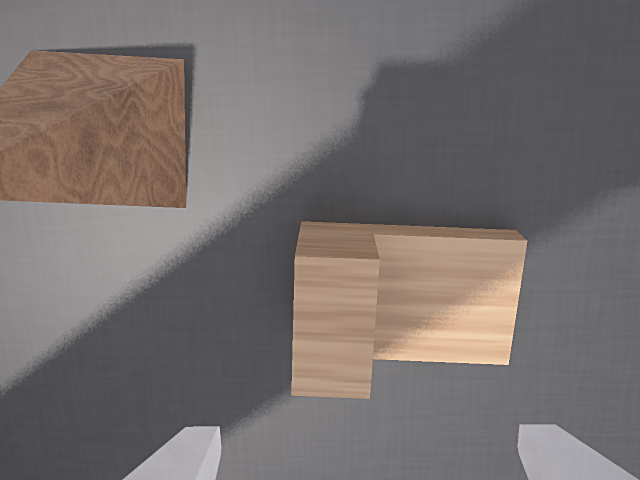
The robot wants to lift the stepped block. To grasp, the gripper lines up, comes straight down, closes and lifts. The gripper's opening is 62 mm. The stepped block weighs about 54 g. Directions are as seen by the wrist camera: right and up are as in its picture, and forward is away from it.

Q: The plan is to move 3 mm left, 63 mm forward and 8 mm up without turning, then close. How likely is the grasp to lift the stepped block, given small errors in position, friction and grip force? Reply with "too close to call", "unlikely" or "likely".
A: unlikely

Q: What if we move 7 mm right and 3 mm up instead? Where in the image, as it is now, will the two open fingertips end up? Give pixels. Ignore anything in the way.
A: (256, 423) and (554, 421)

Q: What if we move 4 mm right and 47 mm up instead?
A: (241, 212) and (539, 207)
